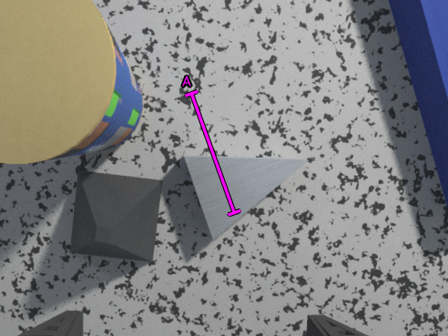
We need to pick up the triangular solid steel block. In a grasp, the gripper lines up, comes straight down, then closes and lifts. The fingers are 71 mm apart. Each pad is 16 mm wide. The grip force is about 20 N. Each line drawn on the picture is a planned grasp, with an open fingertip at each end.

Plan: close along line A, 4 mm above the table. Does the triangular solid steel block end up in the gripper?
No
